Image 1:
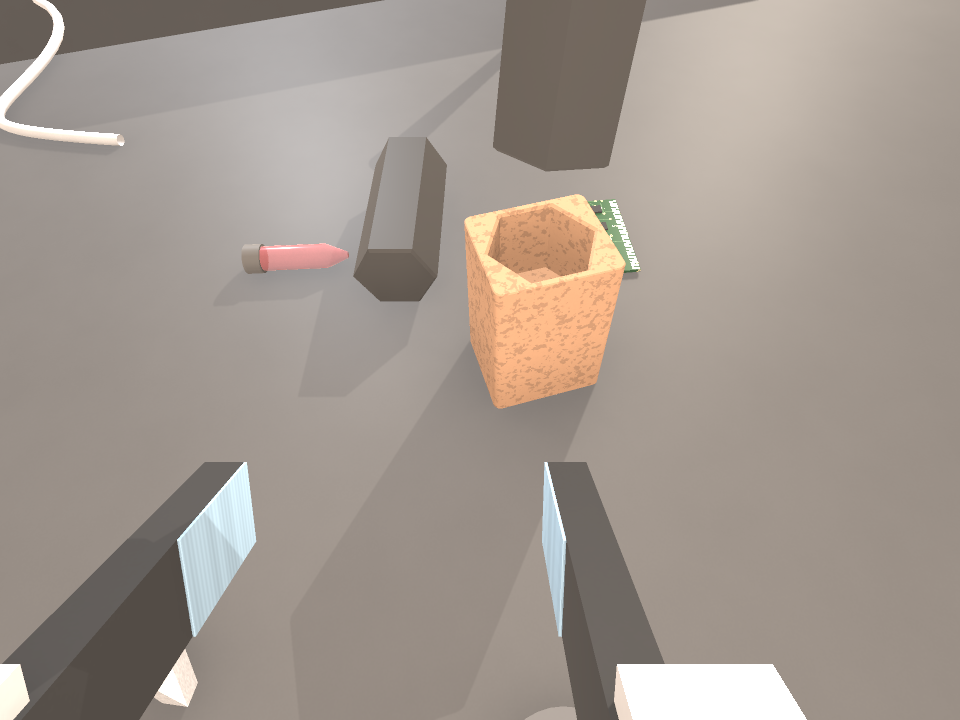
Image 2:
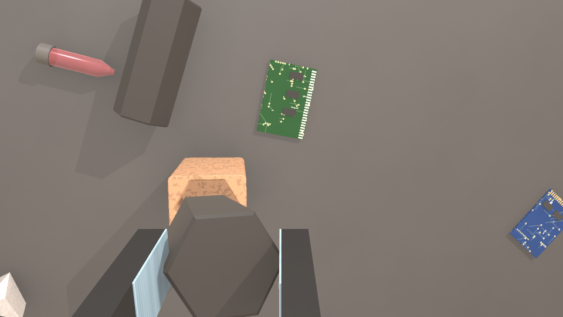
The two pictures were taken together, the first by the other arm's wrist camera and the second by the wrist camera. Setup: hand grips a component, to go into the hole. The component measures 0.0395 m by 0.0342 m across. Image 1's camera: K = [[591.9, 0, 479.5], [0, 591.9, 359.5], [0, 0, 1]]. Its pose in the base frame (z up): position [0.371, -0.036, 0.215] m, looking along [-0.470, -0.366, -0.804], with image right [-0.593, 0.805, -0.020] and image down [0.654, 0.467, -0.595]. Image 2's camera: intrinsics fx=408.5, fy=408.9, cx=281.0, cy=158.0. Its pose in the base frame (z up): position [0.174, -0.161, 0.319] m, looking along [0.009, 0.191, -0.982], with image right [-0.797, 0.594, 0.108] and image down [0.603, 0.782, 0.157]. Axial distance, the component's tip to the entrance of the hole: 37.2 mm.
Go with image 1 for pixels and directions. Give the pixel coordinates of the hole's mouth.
(542, 240)
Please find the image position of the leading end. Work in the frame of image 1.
(553, 147)
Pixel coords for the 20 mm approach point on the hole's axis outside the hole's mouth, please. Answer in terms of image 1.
(546, 194)
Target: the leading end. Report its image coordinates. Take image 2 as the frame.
(205, 228)
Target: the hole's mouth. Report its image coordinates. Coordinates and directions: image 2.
(208, 208)
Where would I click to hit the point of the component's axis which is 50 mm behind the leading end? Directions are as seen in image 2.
(214, 245)
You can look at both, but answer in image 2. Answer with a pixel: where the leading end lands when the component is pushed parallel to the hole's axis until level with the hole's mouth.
(209, 208)
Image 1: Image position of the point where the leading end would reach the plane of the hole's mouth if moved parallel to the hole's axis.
(545, 240)
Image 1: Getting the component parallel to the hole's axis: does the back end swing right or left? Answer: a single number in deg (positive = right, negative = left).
-4
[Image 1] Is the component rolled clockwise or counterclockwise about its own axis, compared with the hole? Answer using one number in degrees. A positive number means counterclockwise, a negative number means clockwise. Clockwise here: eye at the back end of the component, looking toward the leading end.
1
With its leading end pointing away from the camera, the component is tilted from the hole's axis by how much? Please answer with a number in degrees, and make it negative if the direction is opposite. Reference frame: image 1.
-13
